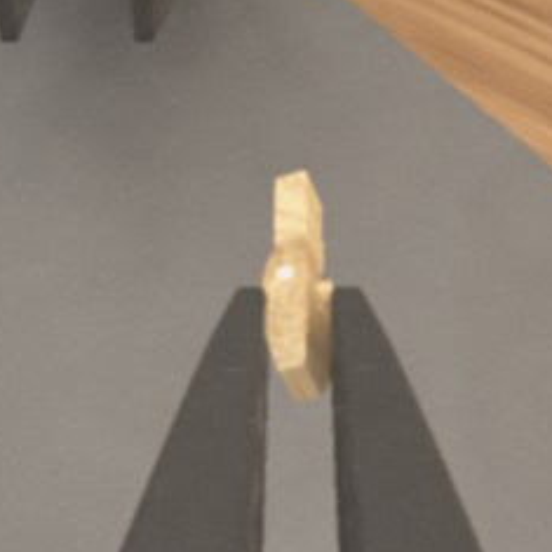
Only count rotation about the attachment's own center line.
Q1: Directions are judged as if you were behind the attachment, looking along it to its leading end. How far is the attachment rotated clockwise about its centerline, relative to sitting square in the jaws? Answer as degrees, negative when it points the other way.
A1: -19
